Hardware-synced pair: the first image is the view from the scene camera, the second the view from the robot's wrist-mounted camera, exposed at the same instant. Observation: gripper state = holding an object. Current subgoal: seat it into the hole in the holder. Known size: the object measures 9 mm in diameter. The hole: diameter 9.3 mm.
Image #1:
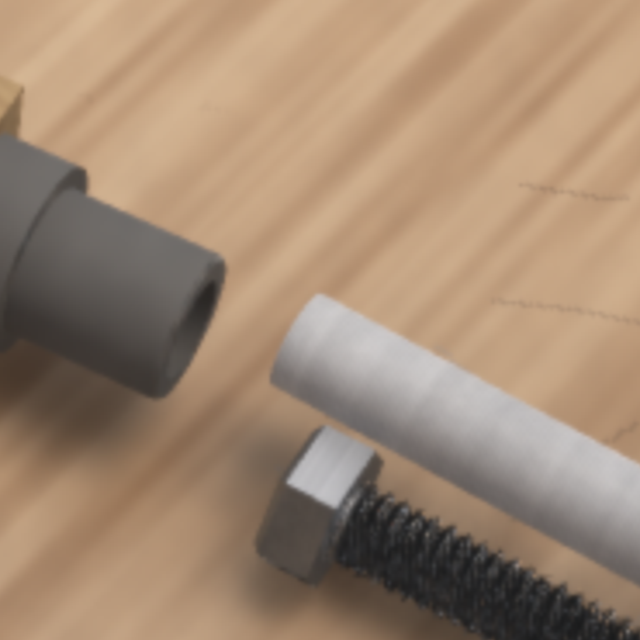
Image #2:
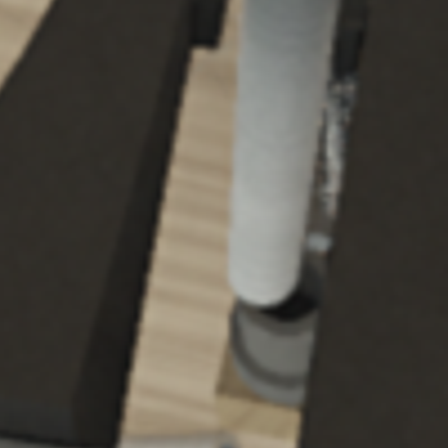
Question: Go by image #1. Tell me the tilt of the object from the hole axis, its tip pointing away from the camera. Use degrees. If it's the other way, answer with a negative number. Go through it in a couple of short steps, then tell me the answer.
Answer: If it were straight, the object would be seen about 81° from end-on
It's seen about 78° from end-on
Its back end leans 81 - 78 = 3° toward the camera, so its tip points away from the camera
=> 3
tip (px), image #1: (296, 339)
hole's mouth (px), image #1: (192, 329)
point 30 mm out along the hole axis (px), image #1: (510, 475)
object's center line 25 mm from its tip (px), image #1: (553, 479)
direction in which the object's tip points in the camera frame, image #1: [-0.82, -0.47, 0.31]
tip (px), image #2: (262, 270)
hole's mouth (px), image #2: (288, 288)
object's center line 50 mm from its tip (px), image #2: (280, 96)
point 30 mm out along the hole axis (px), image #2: (279, 197)
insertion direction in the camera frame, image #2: [0.00, 0.49, 0.87]
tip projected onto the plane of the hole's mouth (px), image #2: (265, 293)
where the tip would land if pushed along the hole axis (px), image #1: (207, 299)
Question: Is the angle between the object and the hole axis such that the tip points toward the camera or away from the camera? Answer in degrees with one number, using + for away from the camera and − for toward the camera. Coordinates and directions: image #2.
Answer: 1
